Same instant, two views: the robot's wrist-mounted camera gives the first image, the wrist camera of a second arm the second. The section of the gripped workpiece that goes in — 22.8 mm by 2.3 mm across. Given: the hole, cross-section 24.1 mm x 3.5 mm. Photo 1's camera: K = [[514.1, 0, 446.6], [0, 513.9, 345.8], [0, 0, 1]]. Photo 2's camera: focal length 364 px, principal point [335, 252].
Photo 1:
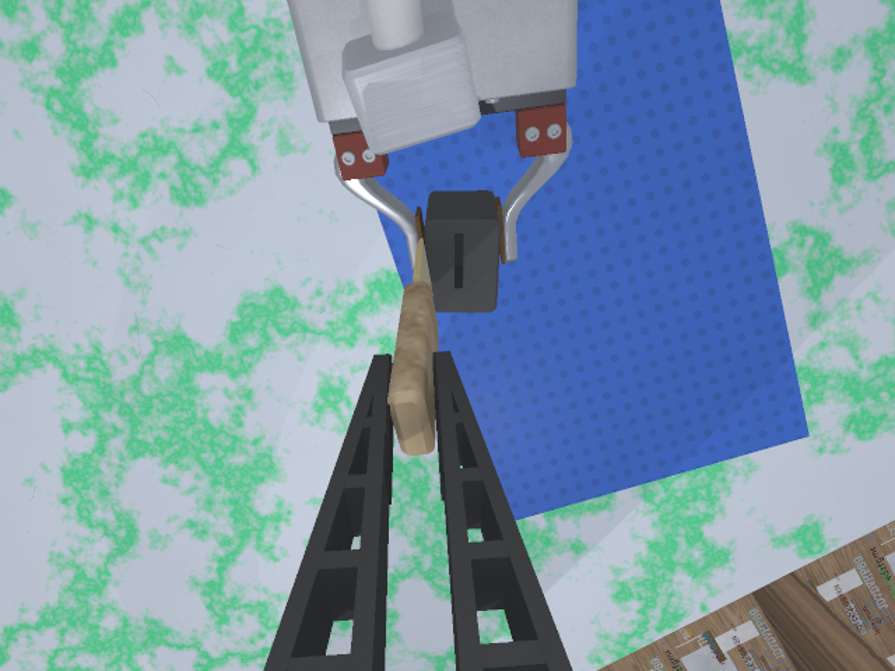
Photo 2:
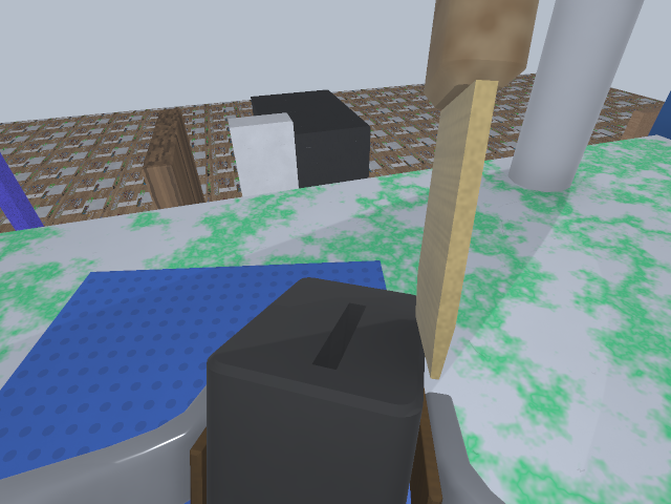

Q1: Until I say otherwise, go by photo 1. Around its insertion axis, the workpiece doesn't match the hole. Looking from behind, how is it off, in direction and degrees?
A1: Counter-clockwise by 8°
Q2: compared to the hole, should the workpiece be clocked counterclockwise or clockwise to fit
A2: clockwise
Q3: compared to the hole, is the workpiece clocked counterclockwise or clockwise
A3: counterclockwise
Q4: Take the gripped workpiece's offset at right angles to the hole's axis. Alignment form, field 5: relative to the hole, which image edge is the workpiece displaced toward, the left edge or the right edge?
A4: Left edge
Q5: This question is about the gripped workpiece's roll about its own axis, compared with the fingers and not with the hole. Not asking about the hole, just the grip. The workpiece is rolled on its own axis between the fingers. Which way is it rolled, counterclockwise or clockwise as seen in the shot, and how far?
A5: Counterclockwise, 8°
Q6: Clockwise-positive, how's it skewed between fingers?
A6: -8°
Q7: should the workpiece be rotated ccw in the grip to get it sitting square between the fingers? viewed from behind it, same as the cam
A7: no
